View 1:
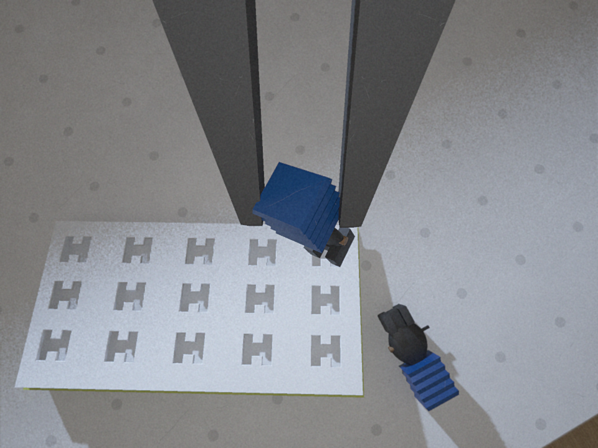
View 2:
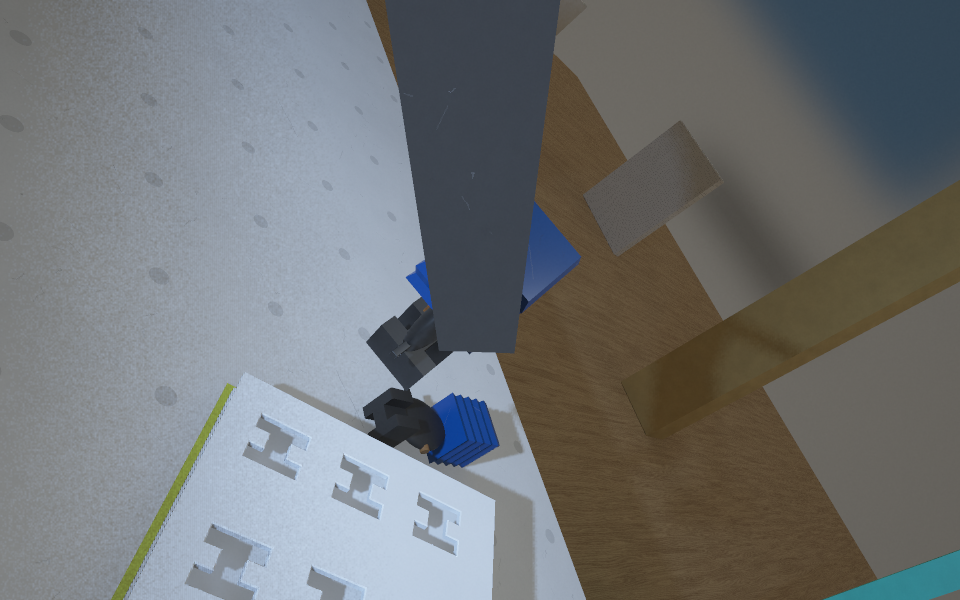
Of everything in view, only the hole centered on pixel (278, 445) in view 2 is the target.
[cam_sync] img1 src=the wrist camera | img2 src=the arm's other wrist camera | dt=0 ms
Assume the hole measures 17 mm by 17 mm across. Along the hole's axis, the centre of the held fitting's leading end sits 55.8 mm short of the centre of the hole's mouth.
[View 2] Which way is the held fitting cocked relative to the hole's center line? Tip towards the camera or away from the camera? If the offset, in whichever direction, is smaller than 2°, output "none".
away
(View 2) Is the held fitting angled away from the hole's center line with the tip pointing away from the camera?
yes
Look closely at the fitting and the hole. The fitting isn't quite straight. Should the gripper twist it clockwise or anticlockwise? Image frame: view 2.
anticlockwise
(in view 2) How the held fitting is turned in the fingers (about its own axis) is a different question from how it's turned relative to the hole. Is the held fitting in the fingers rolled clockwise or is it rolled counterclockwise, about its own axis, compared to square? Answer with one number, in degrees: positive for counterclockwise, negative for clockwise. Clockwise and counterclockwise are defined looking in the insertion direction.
-28
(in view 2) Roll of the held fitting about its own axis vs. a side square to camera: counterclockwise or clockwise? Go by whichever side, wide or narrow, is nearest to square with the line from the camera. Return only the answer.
clockwise
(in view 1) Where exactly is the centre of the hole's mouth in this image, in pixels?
(325, 253)
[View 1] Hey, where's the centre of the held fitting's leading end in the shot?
(333, 246)
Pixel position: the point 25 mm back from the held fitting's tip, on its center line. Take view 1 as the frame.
(317, 227)
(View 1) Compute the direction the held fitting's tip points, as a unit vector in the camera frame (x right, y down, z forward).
[0.34, 0.36, 0.87]
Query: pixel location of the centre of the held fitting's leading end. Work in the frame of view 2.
(405, 351)
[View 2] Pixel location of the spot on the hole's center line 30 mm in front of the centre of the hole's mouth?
(325, 388)
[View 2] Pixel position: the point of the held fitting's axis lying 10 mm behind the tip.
(421, 336)
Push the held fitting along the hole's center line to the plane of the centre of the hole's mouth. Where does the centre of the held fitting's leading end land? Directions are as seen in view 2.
(310, 460)
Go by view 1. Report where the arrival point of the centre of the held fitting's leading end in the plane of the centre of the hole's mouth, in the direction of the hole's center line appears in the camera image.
(326, 269)
